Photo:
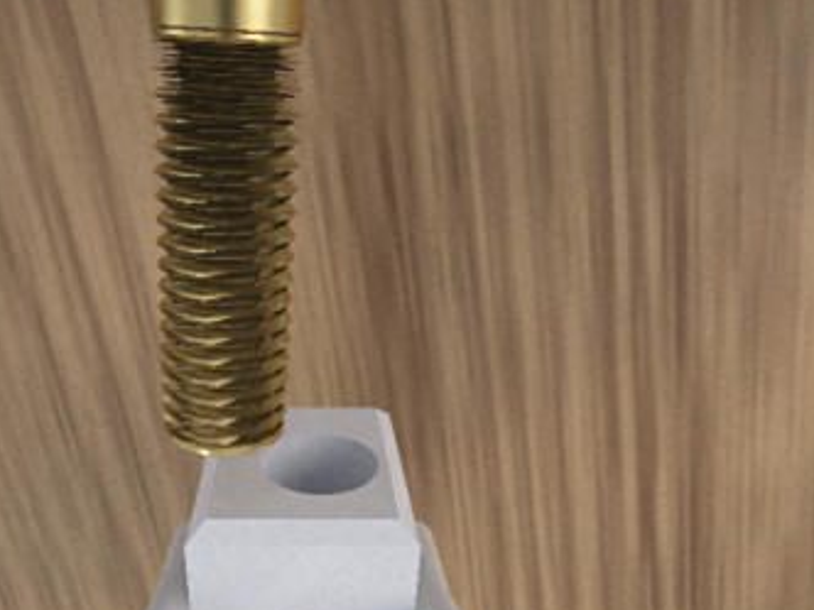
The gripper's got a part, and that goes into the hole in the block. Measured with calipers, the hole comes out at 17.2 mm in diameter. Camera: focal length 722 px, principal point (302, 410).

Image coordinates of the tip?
(225, 428)
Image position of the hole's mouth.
(320, 462)
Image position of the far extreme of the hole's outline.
(316, 434)
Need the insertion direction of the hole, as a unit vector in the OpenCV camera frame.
[0.00, 0.89, 0.45]
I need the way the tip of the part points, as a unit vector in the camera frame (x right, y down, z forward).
[-0.06, 0.89, 0.46]
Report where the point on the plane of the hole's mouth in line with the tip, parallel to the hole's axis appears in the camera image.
(228, 492)
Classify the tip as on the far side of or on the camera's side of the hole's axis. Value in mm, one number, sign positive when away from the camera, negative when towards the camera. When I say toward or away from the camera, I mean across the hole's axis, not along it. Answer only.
-7.4
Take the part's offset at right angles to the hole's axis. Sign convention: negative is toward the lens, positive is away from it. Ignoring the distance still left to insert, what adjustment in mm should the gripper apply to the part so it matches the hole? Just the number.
7.4
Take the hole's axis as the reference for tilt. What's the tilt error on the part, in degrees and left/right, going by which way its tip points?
3° left
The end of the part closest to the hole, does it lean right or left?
It leans left.
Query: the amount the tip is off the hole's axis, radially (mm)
15.0
